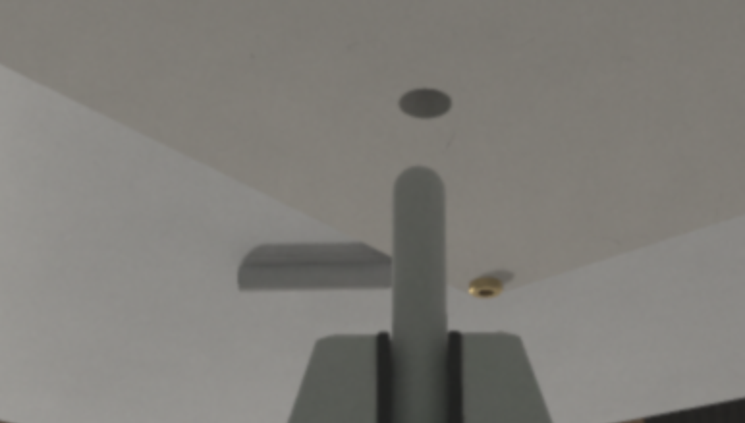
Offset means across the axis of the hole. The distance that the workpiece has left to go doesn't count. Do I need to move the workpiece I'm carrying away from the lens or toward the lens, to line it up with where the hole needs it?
I need to move it away from the lens.
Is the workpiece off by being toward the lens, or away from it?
Toward the lens, 1.7 mm.
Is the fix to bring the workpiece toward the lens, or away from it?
Away from the lens, 1.7 mm.
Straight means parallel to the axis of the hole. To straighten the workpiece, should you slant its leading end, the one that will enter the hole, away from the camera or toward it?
away
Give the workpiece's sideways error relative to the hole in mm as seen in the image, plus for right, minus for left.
-0.8 mm
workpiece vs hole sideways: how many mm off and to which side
0.8 mm, left
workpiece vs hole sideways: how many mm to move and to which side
0.8 mm, right
